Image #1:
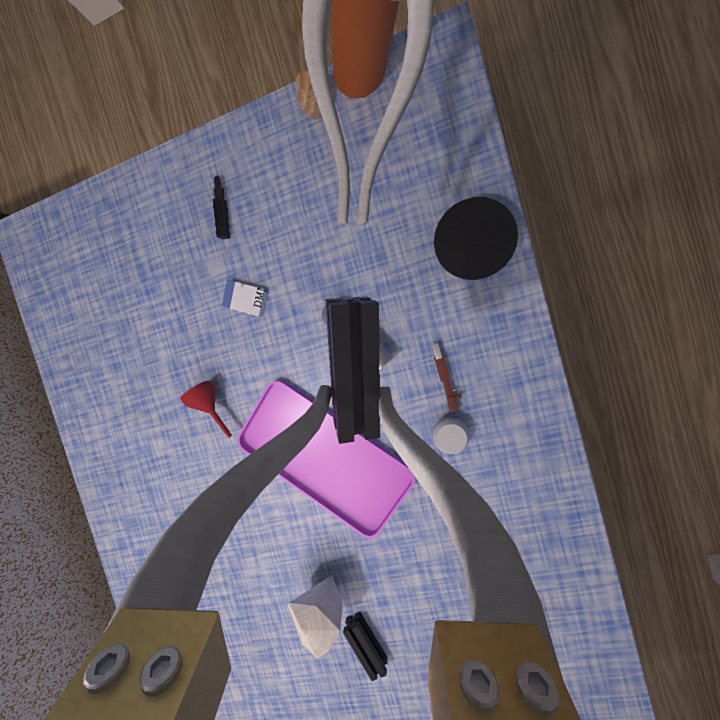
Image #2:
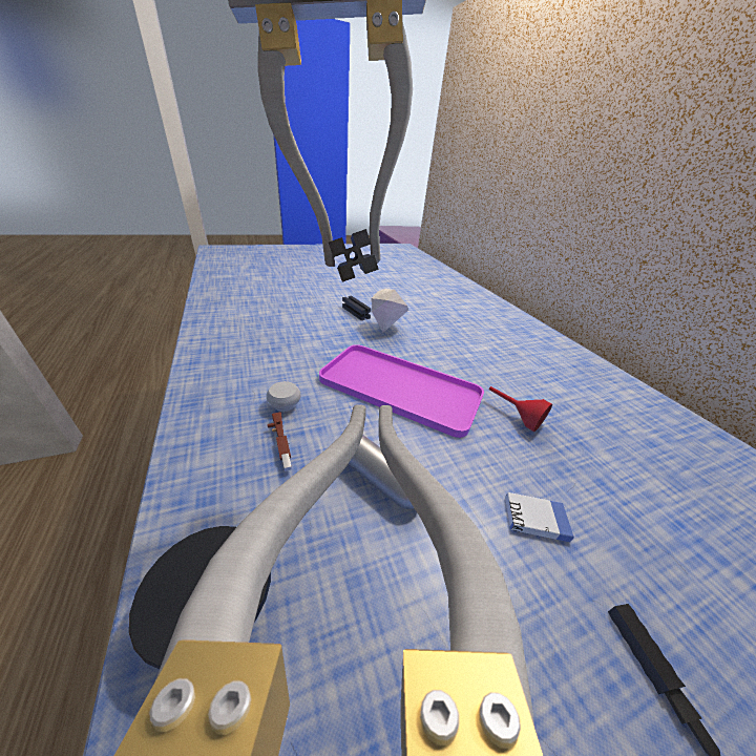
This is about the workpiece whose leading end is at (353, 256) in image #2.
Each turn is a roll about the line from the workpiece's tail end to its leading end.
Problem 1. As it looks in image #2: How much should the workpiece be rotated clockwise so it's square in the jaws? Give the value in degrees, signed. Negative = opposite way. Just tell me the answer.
14

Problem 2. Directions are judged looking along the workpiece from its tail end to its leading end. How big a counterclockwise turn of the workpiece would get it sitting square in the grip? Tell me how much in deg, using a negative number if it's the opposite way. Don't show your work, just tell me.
14

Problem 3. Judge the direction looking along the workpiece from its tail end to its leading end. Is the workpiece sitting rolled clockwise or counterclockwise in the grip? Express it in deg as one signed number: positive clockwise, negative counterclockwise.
14

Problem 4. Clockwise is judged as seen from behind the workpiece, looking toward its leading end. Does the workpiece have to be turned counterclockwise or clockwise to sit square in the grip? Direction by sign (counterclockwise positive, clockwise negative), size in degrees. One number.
14

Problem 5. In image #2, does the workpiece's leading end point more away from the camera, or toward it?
toward
